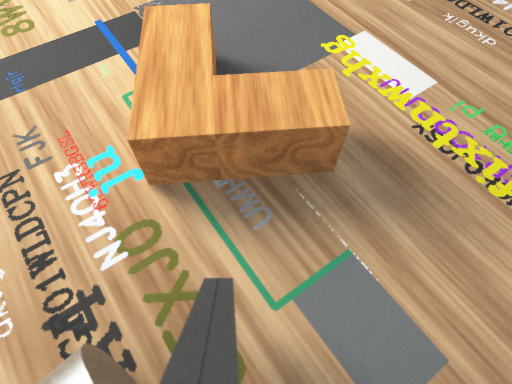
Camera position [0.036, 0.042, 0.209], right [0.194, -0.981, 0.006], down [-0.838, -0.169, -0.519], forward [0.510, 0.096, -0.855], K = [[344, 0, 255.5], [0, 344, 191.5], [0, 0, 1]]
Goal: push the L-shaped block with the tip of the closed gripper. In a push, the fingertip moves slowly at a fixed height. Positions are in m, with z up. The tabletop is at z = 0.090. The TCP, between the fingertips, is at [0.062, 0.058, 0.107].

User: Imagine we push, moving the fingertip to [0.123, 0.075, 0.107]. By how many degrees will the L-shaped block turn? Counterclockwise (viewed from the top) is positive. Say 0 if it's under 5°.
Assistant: 0

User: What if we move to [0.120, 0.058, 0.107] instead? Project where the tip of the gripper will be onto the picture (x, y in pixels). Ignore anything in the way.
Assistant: [256, 139]

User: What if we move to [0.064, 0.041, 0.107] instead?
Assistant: [274, 294]

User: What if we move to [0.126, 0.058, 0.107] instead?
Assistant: [259, 129]
